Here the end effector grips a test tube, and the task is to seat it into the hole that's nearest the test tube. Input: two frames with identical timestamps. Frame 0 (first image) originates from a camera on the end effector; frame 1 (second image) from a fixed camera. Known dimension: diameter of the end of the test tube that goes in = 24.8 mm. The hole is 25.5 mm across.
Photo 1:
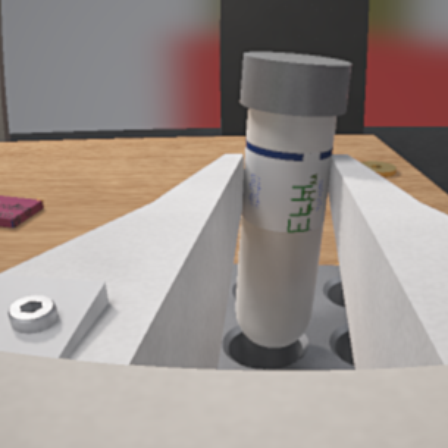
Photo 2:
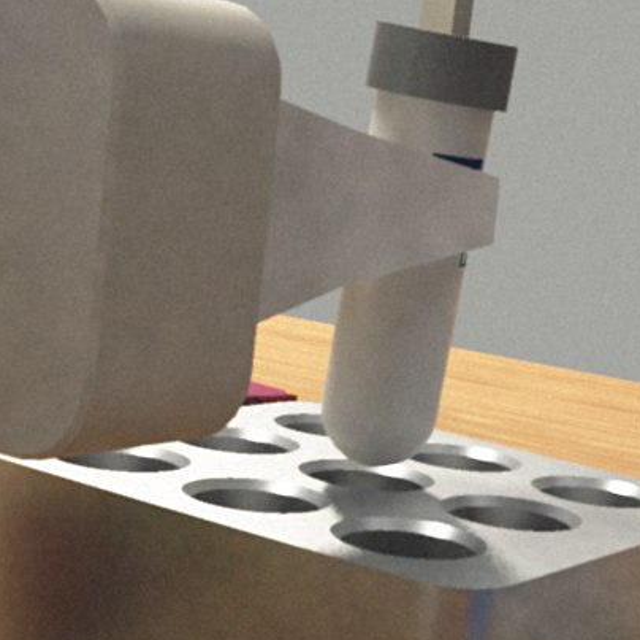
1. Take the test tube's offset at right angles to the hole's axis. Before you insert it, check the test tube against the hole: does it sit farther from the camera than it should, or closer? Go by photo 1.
Closer
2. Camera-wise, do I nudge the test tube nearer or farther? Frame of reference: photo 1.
farther
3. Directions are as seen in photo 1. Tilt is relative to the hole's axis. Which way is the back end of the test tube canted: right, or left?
It's canted right.
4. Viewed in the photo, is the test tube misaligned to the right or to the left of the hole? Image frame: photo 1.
Right
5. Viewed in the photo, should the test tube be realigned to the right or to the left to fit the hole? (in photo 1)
Left
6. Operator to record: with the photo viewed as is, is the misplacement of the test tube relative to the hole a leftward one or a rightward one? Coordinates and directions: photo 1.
Rightward
